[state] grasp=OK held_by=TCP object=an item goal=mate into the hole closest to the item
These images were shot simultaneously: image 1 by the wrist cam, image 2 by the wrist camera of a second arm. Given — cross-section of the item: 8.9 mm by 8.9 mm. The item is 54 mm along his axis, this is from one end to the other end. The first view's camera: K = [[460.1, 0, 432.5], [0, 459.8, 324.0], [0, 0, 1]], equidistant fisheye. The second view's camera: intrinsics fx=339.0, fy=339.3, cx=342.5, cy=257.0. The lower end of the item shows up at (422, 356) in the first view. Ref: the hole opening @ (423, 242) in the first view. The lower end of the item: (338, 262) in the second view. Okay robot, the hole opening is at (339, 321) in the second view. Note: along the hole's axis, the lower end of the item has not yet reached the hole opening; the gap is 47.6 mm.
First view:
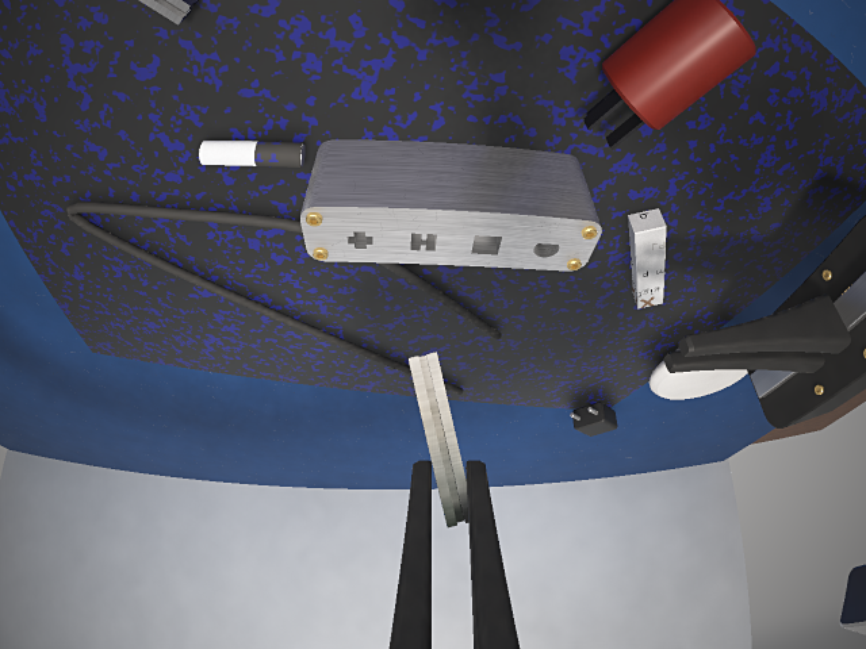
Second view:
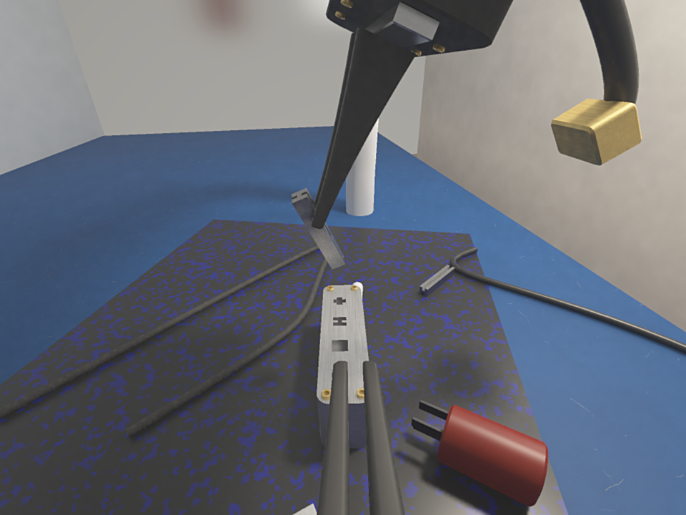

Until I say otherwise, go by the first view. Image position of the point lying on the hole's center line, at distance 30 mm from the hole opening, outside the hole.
(423, 309)
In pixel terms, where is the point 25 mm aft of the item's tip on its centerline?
(439, 433)
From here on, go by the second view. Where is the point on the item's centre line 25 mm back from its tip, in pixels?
(321, 234)
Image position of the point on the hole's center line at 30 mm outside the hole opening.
(338, 285)
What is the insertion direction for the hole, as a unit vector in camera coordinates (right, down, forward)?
[0.02, 0.87, 0.49]
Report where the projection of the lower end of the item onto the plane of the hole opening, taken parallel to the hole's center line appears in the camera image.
(339, 321)
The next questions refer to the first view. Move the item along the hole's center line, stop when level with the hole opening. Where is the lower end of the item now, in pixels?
(423, 242)
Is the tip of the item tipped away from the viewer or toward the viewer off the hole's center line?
Toward
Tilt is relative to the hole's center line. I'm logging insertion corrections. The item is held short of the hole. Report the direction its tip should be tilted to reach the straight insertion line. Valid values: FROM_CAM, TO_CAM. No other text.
FROM_CAM
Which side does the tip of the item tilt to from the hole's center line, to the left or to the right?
Left
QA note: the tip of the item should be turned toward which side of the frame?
Right
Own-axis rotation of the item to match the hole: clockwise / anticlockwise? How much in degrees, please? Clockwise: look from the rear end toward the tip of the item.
4° clockwise
